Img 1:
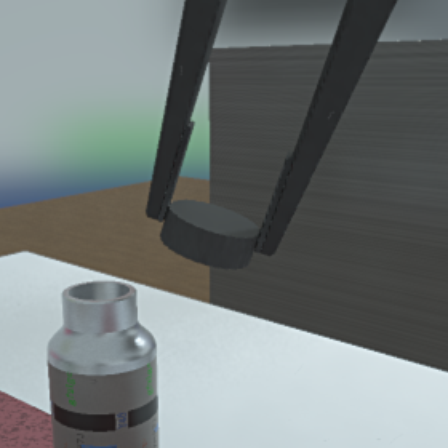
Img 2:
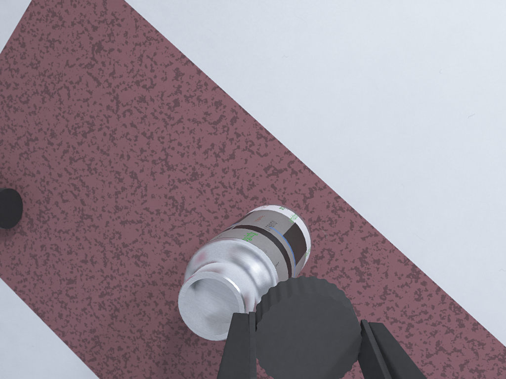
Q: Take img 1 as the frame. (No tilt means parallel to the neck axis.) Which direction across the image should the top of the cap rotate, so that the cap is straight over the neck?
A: Left
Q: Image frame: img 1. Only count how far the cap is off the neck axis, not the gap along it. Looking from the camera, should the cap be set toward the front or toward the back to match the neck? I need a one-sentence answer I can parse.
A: It should be set toward the front.
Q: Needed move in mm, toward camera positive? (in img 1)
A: 2.2 mm
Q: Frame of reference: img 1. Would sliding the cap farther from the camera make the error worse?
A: Yes
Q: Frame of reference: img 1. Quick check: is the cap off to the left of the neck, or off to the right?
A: It's off to the right.
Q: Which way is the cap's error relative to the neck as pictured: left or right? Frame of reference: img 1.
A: Right
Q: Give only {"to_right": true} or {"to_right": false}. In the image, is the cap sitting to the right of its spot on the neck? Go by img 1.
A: {"to_right": true}
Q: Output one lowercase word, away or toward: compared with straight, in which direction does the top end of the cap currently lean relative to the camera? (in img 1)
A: toward
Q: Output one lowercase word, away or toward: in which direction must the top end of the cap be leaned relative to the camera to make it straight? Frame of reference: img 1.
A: away
